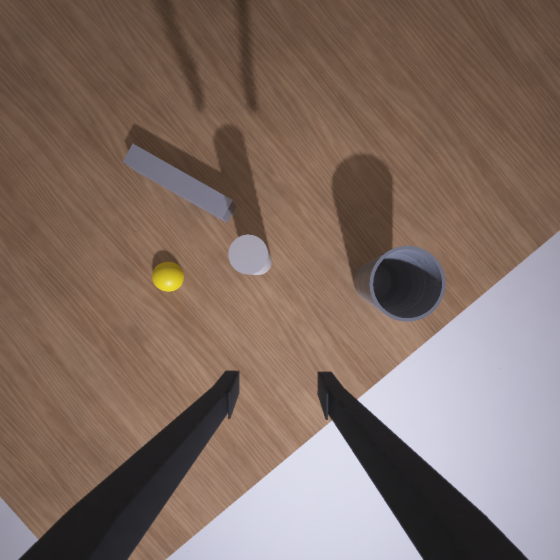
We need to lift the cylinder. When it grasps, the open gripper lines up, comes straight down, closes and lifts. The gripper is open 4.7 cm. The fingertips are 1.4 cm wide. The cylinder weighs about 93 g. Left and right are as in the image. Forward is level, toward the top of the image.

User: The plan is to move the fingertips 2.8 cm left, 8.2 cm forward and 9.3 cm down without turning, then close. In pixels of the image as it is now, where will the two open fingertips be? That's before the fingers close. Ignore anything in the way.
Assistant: [228, 257] and [274, 258]

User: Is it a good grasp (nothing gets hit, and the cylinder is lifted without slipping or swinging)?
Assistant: Yes.

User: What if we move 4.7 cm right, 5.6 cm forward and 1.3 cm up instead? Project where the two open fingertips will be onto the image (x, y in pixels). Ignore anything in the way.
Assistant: [321, 291] and [408, 292]

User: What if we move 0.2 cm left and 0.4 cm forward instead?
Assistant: [236, 375] and [313, 375]

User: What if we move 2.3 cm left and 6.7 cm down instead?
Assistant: [227, 346] and [279, 347]

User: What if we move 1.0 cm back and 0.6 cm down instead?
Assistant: [241, 393] and [315, 394]

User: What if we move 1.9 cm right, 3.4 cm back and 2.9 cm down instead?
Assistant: [271, 409] and [335, 409]

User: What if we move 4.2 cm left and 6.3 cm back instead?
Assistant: [171, 483] and [248, 484]

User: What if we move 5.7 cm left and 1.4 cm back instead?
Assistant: [145, 404] and [223, 404]

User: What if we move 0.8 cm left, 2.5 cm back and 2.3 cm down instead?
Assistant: [233, 401] and [300, 402]
